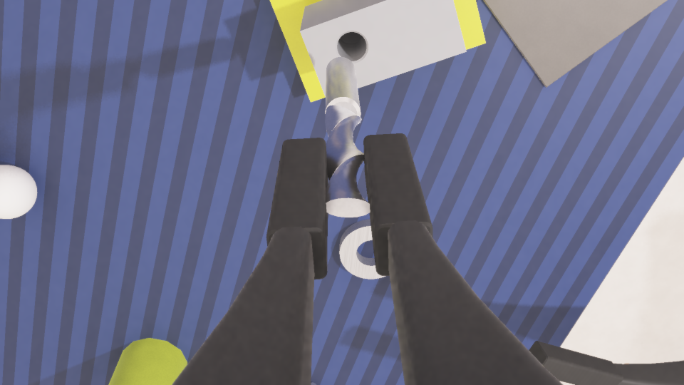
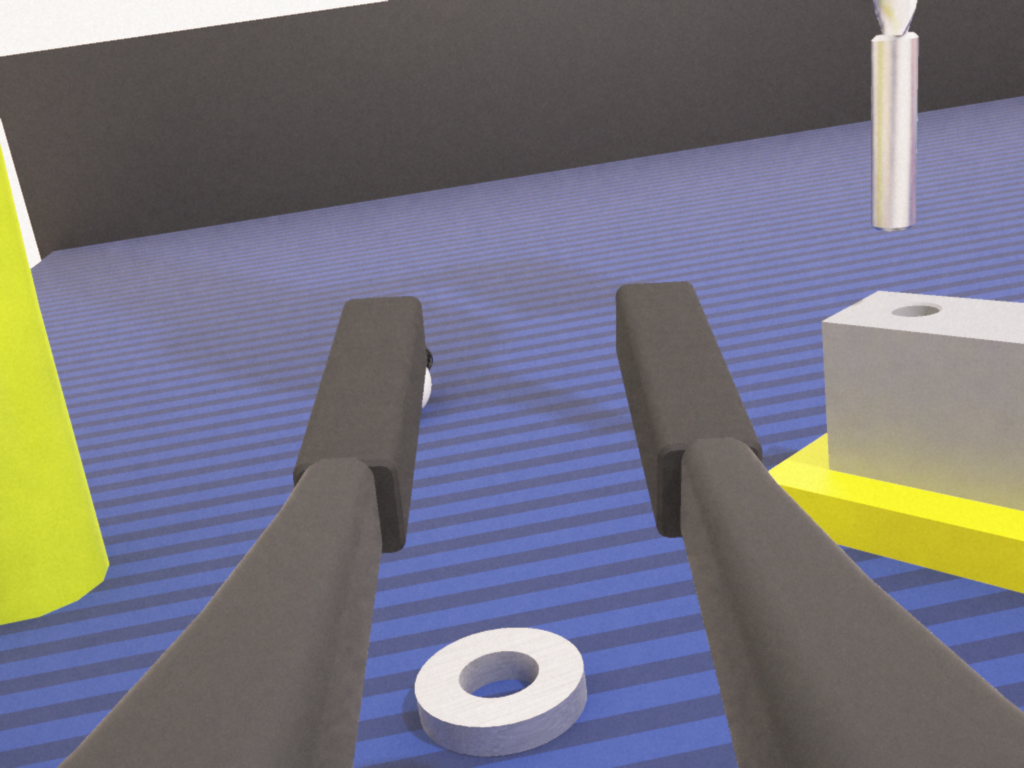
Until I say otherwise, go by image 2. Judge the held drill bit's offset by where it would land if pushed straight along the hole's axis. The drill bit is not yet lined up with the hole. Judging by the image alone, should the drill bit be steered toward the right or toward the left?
Toward the right
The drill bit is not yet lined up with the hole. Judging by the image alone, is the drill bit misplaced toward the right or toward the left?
Toward the left
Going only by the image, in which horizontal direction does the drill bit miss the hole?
Leftward
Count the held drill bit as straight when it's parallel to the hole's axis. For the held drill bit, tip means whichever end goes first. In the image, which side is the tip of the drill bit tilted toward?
Left
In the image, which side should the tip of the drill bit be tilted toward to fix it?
Right
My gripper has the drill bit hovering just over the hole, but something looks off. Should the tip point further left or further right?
Further right.
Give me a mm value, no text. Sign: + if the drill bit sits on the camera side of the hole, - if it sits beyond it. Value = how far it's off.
-1.5
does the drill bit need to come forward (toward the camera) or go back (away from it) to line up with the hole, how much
forward, 1.5 mm
